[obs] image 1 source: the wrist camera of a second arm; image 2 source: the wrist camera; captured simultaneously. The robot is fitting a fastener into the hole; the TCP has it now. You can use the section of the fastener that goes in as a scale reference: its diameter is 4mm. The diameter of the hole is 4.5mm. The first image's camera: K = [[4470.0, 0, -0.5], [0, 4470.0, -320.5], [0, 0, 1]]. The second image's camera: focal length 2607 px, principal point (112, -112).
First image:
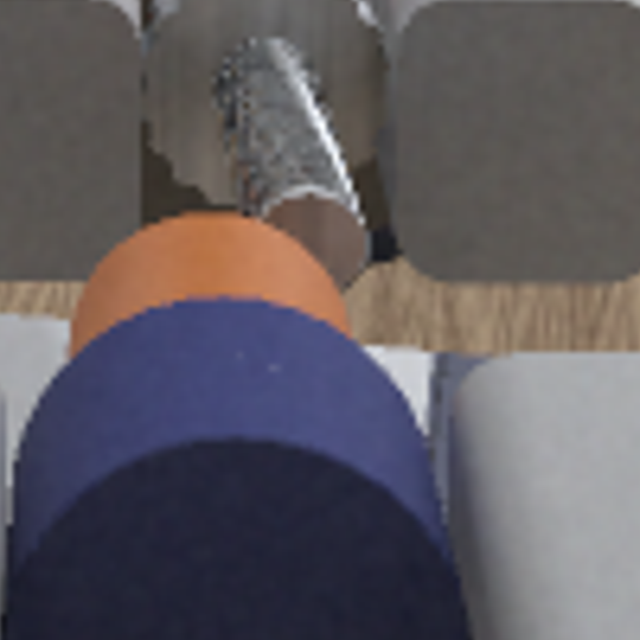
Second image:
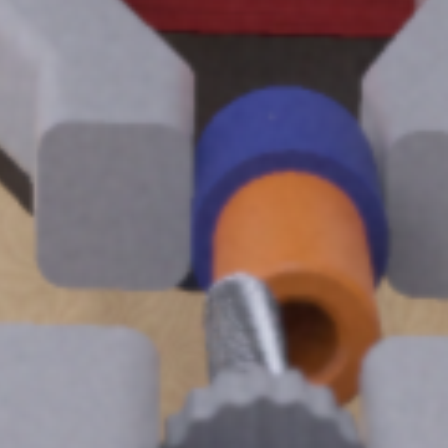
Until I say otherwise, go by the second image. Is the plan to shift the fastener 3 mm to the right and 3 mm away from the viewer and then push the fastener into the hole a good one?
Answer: Yes. It's already straight, so go ahead.
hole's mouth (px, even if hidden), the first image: (209, 348)
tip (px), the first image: (309, 247)
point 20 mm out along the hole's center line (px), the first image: (197, 200)
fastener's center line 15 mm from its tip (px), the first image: (278, 133)
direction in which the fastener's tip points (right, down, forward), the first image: [0.01, 0.14, -0.99]
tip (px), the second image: (240, 308)
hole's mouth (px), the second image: (298, 343)
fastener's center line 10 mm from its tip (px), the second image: (248, 375)
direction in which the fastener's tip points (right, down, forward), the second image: [0.01, -0.17, 0.99]
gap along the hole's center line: 2 mm
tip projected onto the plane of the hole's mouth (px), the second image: (239, 292)
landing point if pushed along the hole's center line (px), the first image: (312, 265)
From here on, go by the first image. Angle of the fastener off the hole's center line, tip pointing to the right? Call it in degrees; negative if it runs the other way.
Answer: +2
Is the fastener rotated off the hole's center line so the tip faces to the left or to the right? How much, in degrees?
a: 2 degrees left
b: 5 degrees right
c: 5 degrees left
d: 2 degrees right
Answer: d
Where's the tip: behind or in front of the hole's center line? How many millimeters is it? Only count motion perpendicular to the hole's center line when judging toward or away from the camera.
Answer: 2 mm in front
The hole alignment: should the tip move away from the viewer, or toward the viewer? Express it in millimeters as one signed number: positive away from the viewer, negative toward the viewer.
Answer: +2
